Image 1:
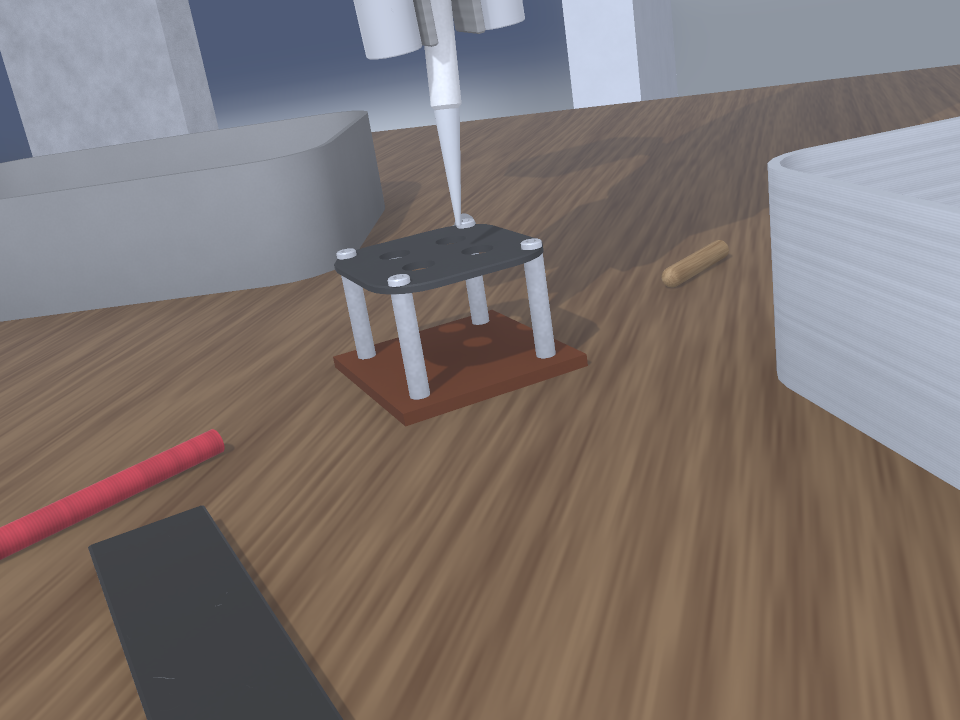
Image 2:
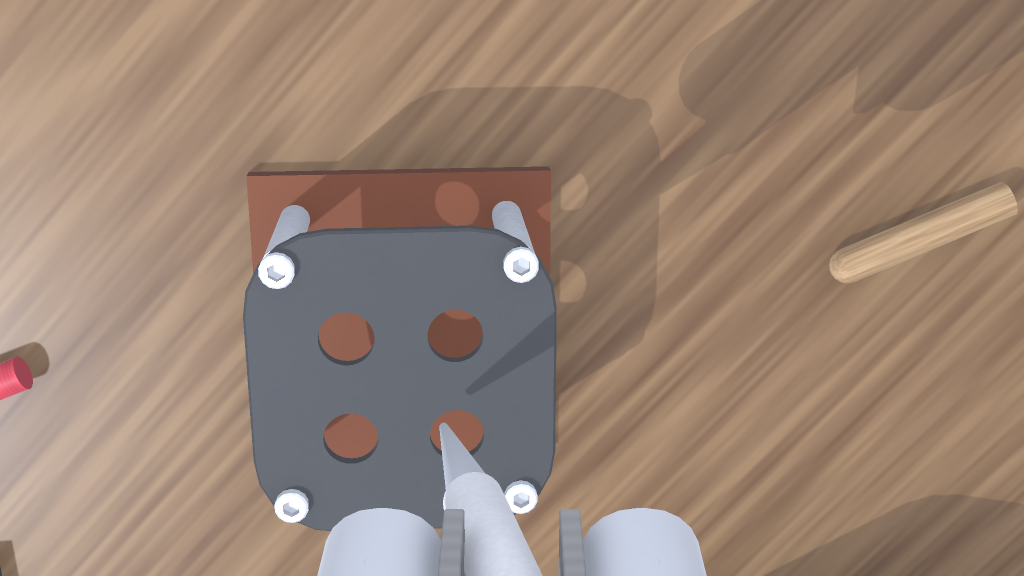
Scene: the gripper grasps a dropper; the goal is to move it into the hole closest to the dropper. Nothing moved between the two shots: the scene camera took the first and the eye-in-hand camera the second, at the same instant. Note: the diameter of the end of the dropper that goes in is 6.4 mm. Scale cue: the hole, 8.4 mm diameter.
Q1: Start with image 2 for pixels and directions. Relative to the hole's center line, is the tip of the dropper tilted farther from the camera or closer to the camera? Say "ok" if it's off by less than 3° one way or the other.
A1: farther

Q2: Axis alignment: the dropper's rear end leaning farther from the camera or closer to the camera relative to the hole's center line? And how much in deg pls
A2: closer, 6°

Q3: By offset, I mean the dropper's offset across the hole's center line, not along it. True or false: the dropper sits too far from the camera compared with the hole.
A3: False

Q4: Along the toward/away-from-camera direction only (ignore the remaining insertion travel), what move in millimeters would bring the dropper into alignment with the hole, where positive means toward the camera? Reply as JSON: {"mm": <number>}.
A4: {"mm": -4.4}

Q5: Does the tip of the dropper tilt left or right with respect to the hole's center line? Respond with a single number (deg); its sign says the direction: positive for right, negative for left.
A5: -6

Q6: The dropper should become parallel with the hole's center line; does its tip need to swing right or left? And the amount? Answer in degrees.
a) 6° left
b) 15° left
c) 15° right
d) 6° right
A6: d
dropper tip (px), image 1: (458,225)
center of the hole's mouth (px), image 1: (477,249)
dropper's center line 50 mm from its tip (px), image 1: (437,19)
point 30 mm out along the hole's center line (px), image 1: (459,130)
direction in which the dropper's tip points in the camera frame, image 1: [0.10, 0.97, 0.22]
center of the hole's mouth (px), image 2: (457,435)
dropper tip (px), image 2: (443,426)
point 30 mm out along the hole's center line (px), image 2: (465,531)
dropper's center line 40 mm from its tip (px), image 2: (486,533)
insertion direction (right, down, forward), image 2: [-0.08, -0.31, 0.95]
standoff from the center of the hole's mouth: 0.0063 m
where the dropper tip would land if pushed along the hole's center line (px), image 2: (442,409)
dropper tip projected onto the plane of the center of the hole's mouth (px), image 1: (462,249)
